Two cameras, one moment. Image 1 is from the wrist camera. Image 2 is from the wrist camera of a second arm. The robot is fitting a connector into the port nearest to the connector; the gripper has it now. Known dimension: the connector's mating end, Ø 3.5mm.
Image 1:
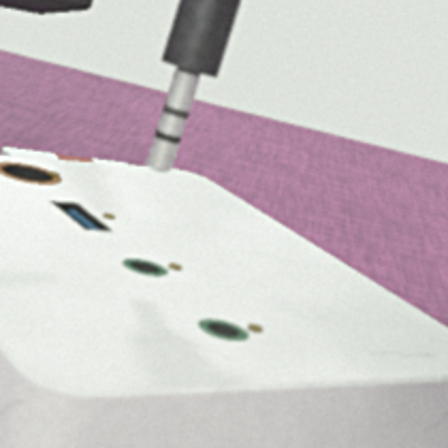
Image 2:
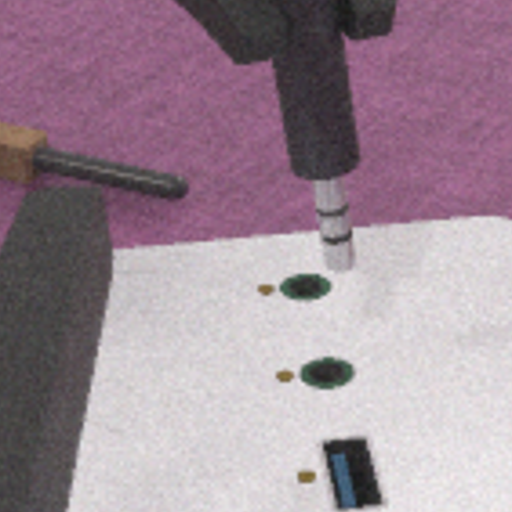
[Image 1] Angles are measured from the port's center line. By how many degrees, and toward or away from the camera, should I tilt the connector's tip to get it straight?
5 degrees, away from the camera.
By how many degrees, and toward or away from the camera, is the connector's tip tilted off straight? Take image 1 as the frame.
5 degrees, toward the camera.
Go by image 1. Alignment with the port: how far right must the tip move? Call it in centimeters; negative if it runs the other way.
0.14
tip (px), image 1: (157, 170)
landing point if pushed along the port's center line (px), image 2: (344, 368)
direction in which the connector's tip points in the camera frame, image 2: [0.09, 0.82, 0.57]
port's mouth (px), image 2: (327, 373)
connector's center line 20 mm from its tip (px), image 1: (202, 25)
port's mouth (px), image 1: (145, 267)
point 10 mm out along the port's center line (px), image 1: (161, 198)
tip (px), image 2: (341, 266)
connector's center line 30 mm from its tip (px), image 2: (305, 31)
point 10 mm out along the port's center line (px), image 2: (324, 301)
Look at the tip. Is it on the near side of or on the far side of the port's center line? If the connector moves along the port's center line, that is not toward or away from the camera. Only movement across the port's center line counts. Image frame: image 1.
near side
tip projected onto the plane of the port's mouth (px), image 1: (133, 268)
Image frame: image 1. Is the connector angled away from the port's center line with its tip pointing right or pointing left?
left
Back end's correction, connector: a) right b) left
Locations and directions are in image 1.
b
